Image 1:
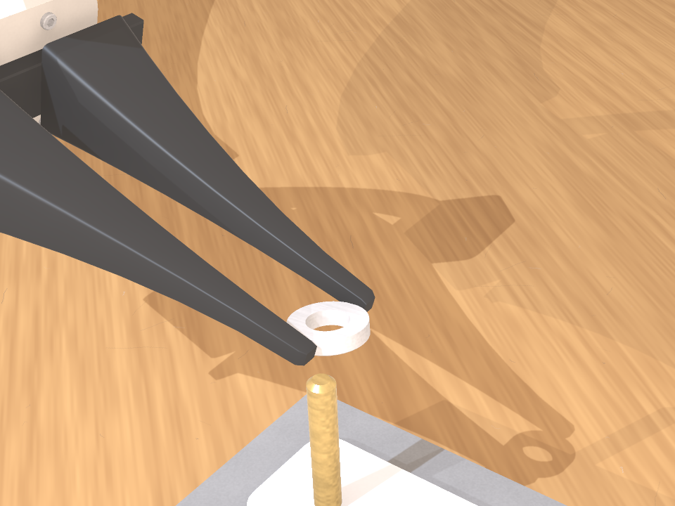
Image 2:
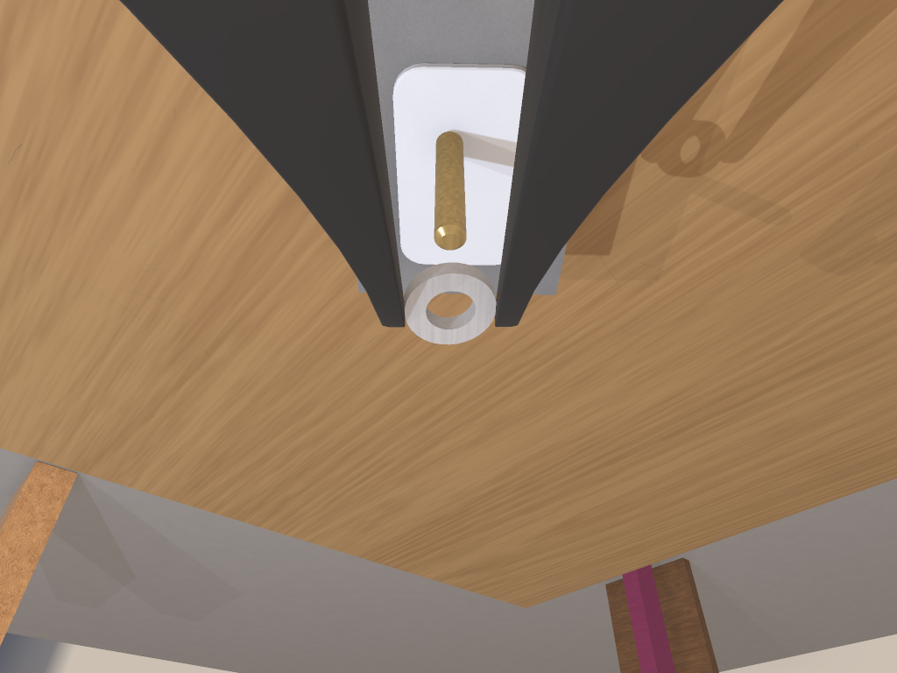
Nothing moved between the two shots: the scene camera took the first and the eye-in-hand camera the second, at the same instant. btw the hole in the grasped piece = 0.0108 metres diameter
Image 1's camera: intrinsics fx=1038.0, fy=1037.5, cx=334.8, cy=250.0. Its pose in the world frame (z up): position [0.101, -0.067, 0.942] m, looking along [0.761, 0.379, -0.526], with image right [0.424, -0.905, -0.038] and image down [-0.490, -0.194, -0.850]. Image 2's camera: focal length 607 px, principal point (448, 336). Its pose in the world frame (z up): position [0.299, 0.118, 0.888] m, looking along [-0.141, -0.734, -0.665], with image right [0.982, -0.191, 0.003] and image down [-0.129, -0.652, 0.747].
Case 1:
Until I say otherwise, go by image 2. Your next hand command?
Swing the grasped piece's rear end 5.0° to the left and 5.9° further from the camera, pivoting on its leading end. Move the grasped piece 3.6 mm nearer to the camera. Then push it straight on.
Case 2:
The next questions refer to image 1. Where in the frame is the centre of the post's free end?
(320, 379)
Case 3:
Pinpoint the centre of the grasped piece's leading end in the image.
(329, 335)
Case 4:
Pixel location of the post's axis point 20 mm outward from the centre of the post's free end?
(317, 314)
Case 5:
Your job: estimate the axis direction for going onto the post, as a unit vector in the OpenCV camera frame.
[0.04, 0.85, 0.53]
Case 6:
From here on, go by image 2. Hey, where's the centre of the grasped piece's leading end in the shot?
(449, 298)
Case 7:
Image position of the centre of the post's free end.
(450, 241)
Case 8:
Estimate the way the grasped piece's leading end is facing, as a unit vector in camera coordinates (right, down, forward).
[-0.09, -0.67, 0.74]
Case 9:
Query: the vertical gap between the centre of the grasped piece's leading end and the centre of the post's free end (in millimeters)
15.2 mm
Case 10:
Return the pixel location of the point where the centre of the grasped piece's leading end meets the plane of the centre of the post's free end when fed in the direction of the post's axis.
(448, 253)
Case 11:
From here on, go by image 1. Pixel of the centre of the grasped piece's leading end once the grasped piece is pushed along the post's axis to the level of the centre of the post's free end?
(331, 385)
